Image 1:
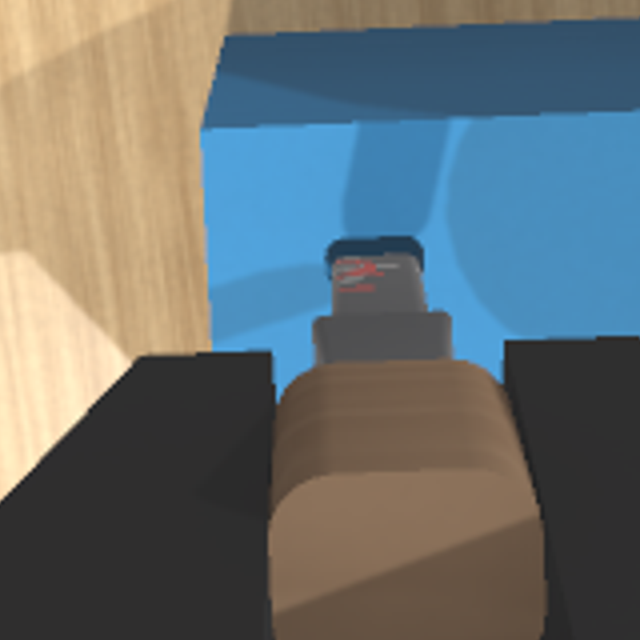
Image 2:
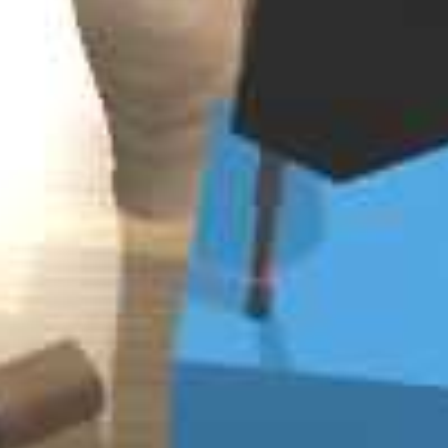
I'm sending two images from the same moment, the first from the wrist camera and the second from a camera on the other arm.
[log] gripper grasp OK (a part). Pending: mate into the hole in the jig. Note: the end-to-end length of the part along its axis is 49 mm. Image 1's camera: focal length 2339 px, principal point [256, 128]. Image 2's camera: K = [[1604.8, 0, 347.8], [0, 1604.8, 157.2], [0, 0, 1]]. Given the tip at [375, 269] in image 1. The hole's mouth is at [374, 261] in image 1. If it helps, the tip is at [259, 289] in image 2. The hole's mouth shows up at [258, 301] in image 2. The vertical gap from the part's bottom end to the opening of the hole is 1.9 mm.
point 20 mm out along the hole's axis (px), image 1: [384, 352]
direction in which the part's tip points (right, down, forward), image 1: [0.03, -0.18, 0.98]
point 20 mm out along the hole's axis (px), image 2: [271, 167]
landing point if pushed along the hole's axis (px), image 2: [258, 301]
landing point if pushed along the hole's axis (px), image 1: [374, 262]
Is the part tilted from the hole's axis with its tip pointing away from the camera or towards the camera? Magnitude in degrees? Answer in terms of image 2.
0.1° away
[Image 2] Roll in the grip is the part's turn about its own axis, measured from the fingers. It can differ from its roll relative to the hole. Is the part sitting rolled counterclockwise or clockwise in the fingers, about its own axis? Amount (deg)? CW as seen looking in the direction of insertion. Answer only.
0.0°
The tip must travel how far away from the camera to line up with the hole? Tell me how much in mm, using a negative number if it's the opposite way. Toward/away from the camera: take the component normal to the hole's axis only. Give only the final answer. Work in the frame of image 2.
0.0
